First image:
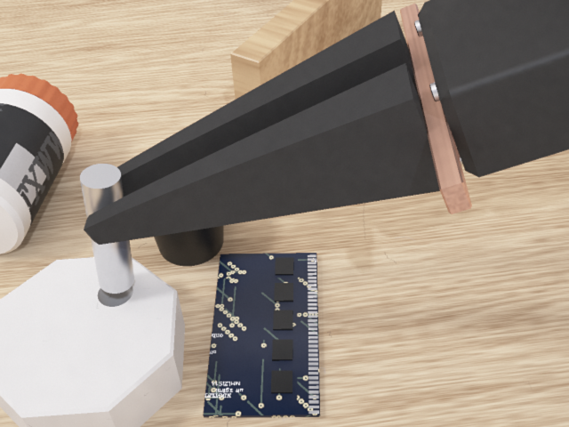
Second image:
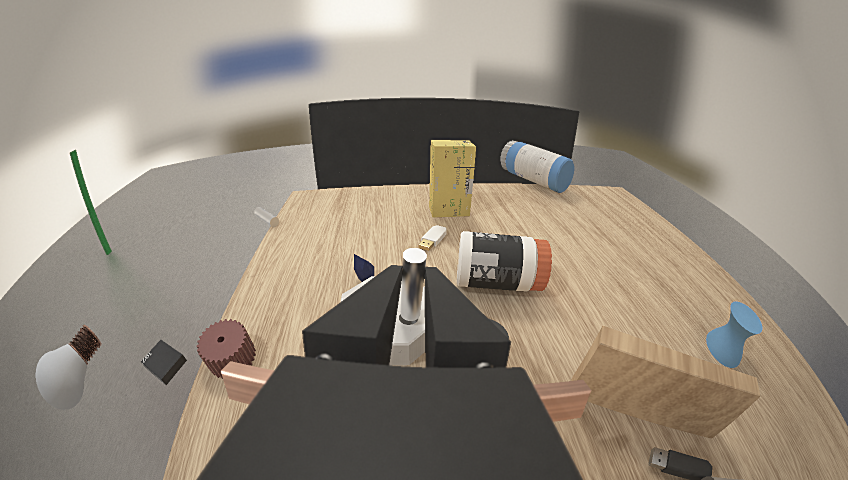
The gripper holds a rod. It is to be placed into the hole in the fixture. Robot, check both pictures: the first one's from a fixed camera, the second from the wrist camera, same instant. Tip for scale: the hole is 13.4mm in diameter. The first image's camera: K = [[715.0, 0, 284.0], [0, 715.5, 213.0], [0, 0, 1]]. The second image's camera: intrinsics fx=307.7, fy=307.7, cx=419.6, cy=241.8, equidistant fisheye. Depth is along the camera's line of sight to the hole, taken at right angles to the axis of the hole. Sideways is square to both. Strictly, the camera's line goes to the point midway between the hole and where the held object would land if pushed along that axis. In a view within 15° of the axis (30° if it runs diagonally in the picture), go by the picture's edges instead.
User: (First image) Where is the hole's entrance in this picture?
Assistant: (115, 292)
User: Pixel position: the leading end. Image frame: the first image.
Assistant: (116, 280)
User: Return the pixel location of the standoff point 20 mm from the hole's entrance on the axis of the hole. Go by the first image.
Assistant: (103, 257)
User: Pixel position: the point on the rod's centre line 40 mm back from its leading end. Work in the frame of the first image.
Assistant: (104, 199)
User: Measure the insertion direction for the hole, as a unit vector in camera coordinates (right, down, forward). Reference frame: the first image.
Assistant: [0.04, 0.71, 0.71]
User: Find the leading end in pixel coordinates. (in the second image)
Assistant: (410, 313)
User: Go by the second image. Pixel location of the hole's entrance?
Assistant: (408, 317)
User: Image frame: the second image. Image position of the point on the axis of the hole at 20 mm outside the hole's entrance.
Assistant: (408, 295)
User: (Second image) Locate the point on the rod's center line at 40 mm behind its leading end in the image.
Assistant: (413, 268)
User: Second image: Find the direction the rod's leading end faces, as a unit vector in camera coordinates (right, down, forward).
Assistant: [-0.07, 0.79, 0.61]
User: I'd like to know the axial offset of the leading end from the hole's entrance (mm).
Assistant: 5.8 mm
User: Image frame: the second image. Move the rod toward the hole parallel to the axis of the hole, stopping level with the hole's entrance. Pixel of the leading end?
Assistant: (410, 319)
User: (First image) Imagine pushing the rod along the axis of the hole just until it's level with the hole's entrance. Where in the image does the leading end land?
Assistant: (119, 290)
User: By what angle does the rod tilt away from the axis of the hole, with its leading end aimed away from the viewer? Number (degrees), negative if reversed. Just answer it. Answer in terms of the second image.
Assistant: 5
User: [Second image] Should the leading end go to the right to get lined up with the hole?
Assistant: No
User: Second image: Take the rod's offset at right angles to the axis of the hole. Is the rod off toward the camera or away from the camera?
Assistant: toward the camera
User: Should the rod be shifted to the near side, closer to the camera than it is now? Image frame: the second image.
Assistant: No
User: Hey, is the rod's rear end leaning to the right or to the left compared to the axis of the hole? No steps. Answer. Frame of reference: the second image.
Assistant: Right
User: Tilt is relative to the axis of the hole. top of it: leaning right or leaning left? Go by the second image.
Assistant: right
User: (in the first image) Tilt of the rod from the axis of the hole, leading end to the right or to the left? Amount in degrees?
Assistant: Left, 6 degrees
